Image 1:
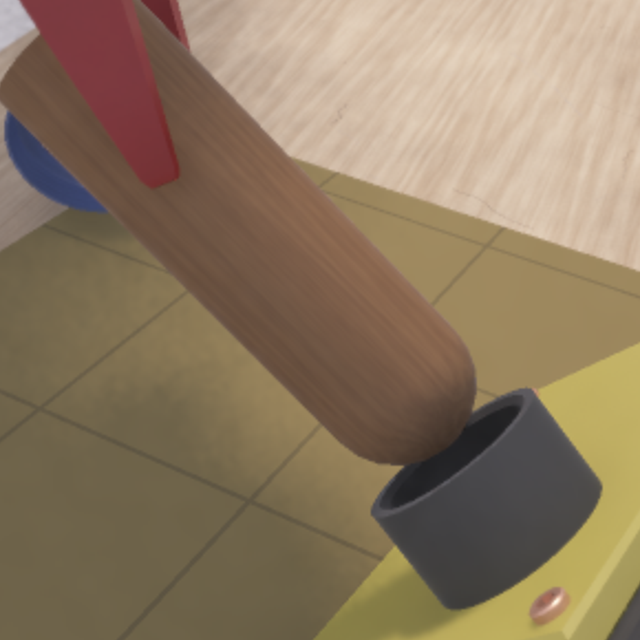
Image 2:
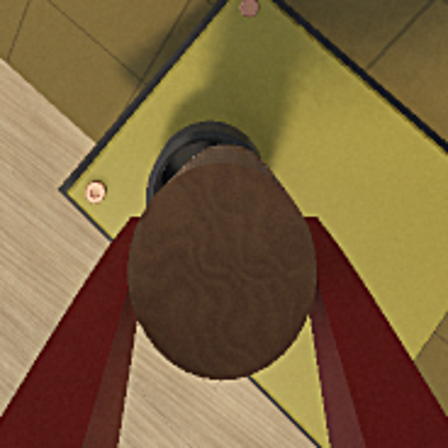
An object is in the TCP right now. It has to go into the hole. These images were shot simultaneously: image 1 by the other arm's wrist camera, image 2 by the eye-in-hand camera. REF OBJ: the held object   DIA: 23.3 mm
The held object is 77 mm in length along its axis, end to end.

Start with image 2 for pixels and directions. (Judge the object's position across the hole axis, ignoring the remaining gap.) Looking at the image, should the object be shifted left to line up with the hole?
Yes

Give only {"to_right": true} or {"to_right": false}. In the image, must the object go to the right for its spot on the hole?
{"to_right": false}

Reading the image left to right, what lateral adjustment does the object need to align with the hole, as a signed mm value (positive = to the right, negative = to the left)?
-4.3 mm

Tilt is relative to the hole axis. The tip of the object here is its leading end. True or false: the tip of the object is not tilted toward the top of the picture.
True
